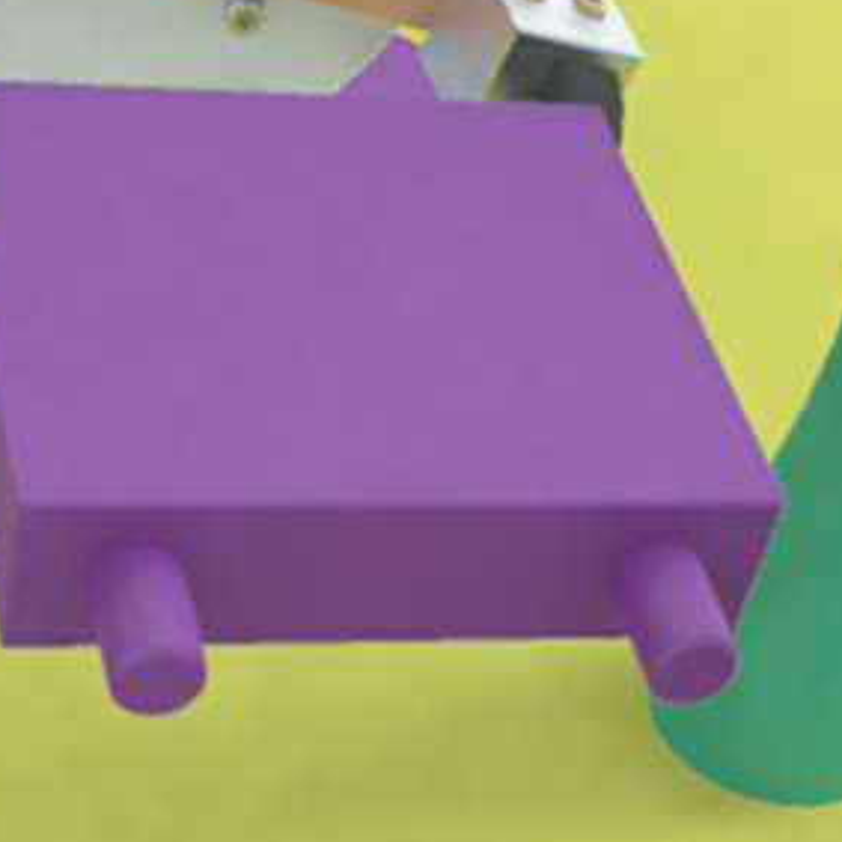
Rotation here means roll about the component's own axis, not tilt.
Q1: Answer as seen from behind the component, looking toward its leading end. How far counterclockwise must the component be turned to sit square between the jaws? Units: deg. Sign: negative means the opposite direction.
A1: +14
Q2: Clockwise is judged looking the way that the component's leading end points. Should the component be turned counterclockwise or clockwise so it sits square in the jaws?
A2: Counterclockwise
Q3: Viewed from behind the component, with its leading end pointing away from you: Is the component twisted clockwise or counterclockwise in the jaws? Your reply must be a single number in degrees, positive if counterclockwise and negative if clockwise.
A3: -14
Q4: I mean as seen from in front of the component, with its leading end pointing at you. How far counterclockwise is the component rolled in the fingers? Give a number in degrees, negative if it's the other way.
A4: +14
